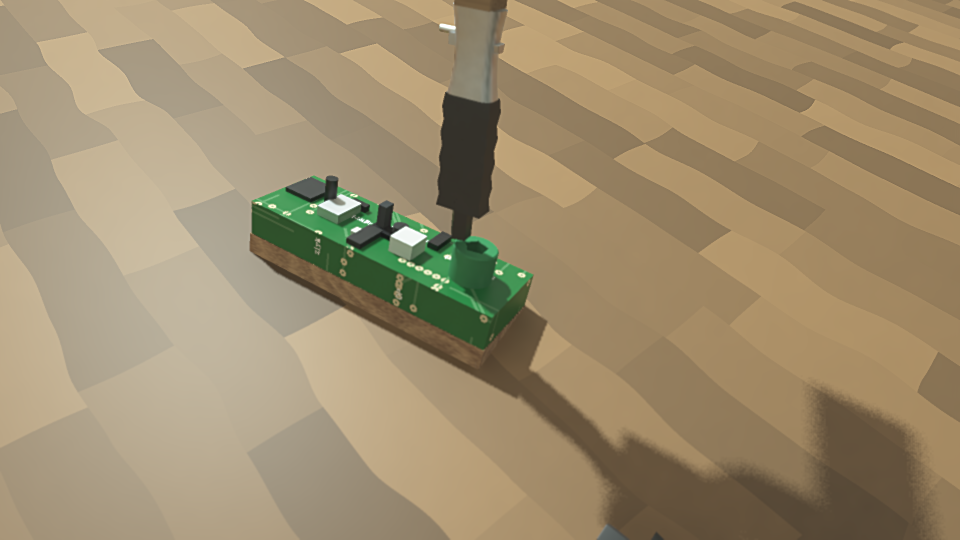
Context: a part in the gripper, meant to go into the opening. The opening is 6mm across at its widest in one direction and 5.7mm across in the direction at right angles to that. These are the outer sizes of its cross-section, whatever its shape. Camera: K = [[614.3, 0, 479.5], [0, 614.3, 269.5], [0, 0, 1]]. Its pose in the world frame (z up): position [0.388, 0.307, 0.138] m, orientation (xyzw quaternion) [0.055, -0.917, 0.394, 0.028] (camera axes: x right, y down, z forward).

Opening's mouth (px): (476, 246)
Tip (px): (460, 236)
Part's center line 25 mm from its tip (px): (468, 139)
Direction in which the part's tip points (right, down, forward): [-0.09, 0.85, 0.53]
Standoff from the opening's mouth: 2.0 mm
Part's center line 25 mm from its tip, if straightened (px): (480, 141)
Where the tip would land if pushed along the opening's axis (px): (458, 242)

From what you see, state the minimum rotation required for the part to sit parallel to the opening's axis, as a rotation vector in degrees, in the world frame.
[0, -6, -1]

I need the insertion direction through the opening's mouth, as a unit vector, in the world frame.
[0.09, 0.20, -0.98]

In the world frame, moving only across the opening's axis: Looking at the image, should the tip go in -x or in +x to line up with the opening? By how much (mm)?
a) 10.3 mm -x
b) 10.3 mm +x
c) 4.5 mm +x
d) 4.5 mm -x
d

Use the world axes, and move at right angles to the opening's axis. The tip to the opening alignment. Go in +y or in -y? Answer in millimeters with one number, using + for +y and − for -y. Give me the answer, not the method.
0.3

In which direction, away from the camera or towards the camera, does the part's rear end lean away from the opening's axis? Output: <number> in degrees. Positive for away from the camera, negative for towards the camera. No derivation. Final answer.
0

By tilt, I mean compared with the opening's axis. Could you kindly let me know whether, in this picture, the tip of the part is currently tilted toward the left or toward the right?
The tip is tilted toward the right.

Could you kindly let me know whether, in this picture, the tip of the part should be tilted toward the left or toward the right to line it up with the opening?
The tip should be tilted toward the left.
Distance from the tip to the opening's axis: 4.6 mm
